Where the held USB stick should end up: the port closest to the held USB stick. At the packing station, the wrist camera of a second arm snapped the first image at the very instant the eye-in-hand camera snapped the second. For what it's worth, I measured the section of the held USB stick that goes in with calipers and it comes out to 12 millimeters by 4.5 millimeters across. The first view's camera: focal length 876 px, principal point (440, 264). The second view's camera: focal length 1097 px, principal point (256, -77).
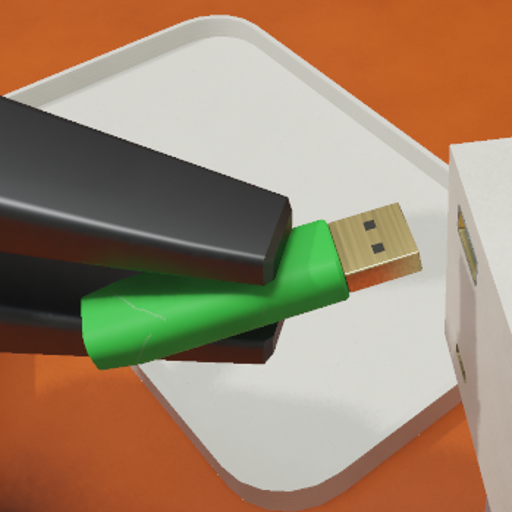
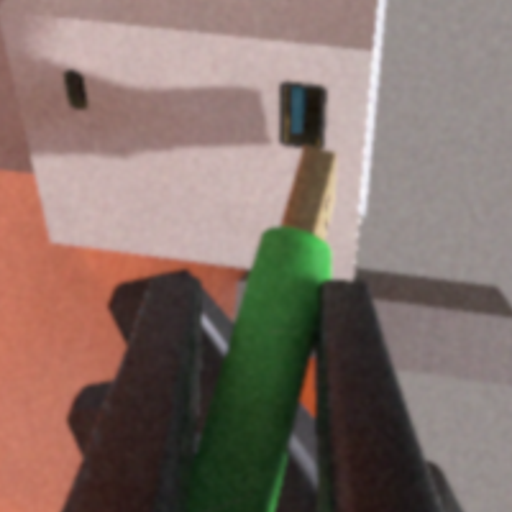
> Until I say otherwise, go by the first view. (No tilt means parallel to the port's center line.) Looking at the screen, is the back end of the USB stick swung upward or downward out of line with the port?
downward
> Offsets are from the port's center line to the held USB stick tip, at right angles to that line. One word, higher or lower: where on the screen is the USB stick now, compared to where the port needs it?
higher
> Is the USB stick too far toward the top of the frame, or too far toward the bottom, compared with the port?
Too far toward the top
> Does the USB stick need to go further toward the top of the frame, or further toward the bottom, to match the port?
Further toward the bottom
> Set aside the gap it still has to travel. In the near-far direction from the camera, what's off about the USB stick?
It's too near the camera.
